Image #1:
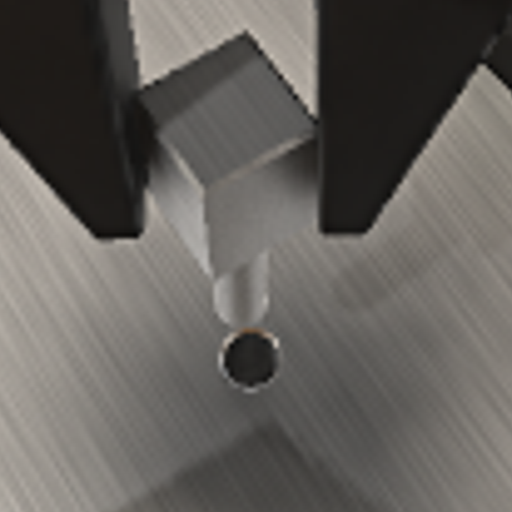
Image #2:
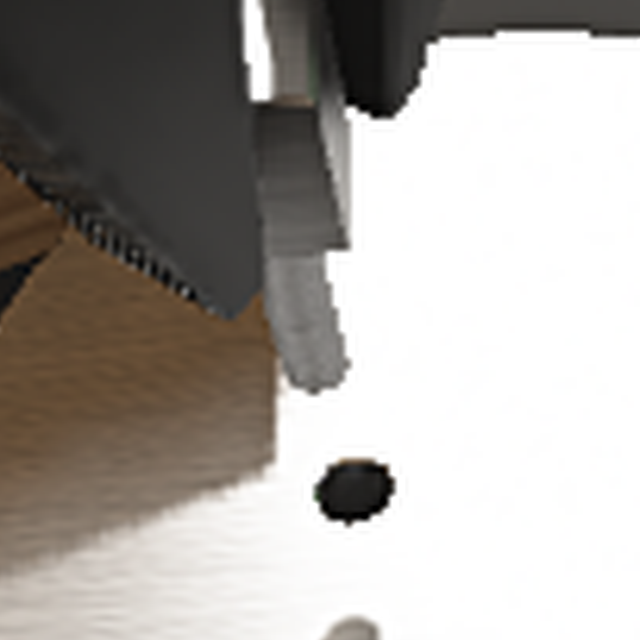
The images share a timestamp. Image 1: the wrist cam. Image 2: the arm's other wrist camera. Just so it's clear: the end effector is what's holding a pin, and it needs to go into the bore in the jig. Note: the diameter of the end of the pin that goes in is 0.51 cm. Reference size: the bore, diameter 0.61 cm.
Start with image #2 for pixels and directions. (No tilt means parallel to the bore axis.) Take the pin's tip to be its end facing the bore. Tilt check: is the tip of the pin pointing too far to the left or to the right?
left

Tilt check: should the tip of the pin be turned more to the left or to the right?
right

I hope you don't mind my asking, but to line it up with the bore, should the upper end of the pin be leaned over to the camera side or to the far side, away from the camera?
Far side

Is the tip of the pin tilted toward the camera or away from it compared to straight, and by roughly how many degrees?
Away from the camera, 4°

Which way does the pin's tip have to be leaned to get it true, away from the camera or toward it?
Toward
